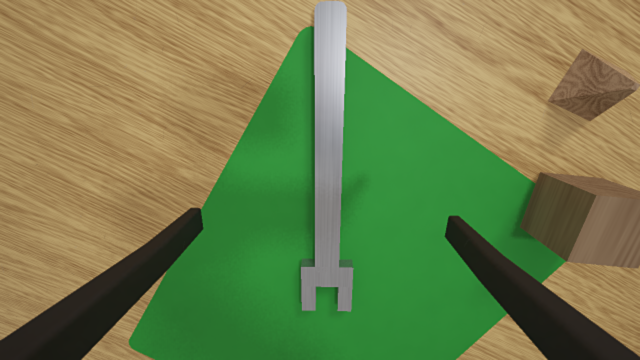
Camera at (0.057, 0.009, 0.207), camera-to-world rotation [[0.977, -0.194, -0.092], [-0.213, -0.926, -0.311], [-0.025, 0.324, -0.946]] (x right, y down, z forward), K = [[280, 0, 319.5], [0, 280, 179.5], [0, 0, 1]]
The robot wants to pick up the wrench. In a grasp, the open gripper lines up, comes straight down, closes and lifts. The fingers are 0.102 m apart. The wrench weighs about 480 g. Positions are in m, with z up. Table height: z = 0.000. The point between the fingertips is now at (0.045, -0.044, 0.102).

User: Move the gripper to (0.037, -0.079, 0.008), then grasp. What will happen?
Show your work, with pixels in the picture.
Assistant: Open fingertips: (259, 204) and (390, 208)
Their height above the table: 0.008 m
Way in: clear.
The fingers overlap it by 0.004 m from their tips.
Width at the pads: 0.019 m
Once gripped, the pads press on it head-on.
Weight: about 480 g
Center of mass: (328, 195), 0.009 m horizontally from the middle of where it's gripped
The pads can hold that.
Answer: It's held firmly, and lifts cleanly.

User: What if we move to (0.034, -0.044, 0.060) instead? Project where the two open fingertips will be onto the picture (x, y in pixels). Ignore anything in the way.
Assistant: (215, 188) and (396, 194)

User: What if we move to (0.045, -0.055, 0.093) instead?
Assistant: (219, 231) and (440, 238)

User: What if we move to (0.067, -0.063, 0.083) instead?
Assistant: (273, 227) and (479, 234)

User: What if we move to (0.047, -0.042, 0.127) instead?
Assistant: (174, 246) and (483, 256)

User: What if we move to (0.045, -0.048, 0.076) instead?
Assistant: (226, 203) and (426, 209)

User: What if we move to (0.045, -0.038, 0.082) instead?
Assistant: (215, 188) and (428, 194)
